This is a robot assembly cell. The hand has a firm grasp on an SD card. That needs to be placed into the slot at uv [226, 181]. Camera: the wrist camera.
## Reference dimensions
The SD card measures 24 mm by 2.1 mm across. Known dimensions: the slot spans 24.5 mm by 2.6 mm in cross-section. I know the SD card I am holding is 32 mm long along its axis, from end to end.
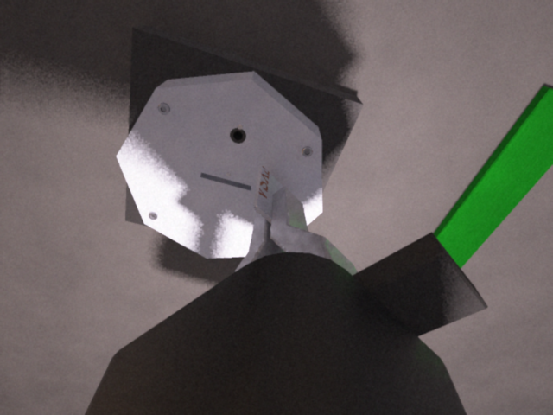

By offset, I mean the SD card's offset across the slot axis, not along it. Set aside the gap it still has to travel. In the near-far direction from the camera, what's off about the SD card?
It's too near the camera.

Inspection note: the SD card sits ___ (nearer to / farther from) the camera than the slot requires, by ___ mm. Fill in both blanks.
Nearer to, 5.1 mm

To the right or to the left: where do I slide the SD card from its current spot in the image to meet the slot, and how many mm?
To the left, 24.2 mm

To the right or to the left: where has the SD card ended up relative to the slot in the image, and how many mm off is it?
To the right, 24.2 mm

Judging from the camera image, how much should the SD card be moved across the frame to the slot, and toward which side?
24.2 mm toward the left

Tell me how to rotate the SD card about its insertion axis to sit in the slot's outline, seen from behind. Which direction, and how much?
Counterclockwise, 30.6 degrees

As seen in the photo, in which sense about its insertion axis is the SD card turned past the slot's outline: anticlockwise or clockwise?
clockwise

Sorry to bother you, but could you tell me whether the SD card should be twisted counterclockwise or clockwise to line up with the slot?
Counterclockwise
